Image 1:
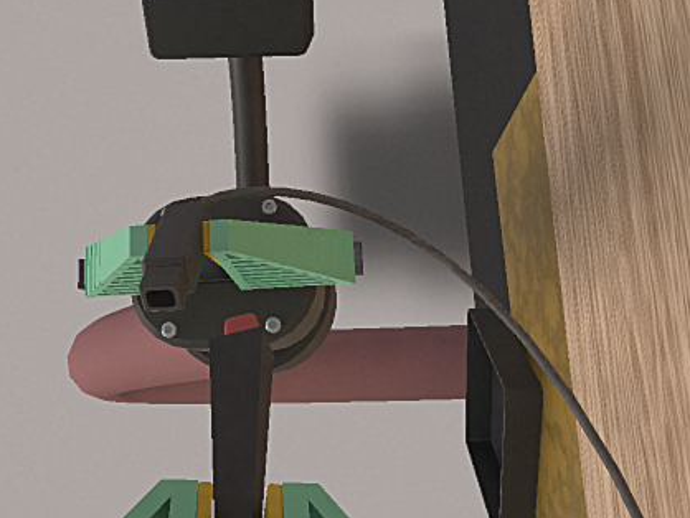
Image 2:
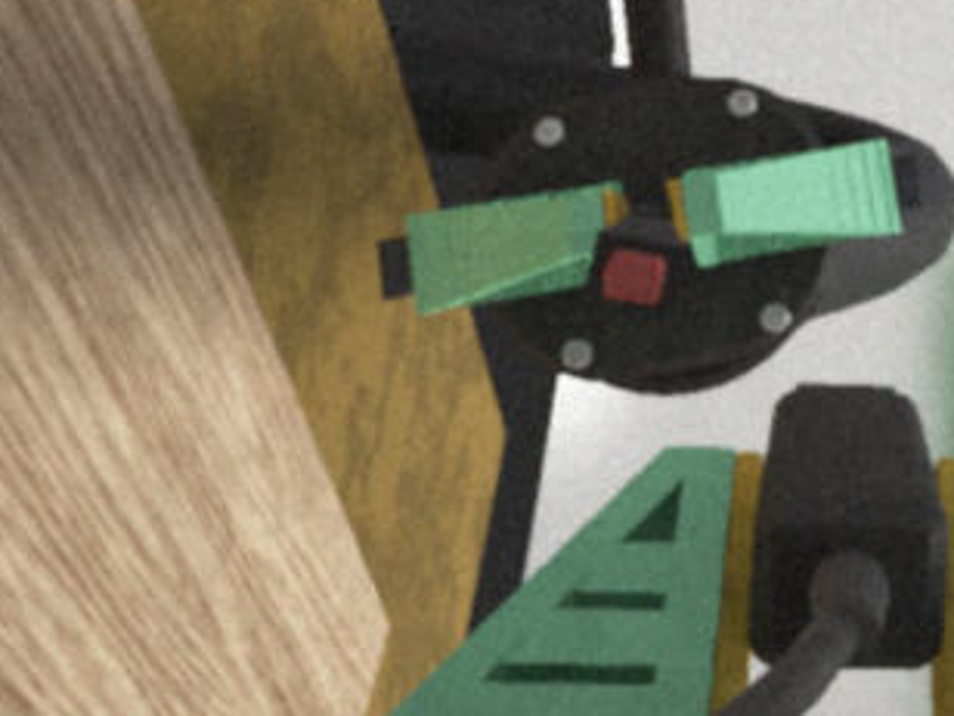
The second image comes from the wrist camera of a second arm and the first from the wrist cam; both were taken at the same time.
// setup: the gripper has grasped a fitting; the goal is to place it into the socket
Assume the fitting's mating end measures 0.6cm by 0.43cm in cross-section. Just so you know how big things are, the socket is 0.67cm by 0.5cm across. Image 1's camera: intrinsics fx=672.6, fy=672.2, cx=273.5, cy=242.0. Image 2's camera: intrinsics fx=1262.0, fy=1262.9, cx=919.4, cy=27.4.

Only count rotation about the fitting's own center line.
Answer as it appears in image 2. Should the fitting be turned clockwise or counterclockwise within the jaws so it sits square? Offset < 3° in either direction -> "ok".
counterclockwise
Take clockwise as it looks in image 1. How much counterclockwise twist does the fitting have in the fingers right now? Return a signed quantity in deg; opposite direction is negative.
20
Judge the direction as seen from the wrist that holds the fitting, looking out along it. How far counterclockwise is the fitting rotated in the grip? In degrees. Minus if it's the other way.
20
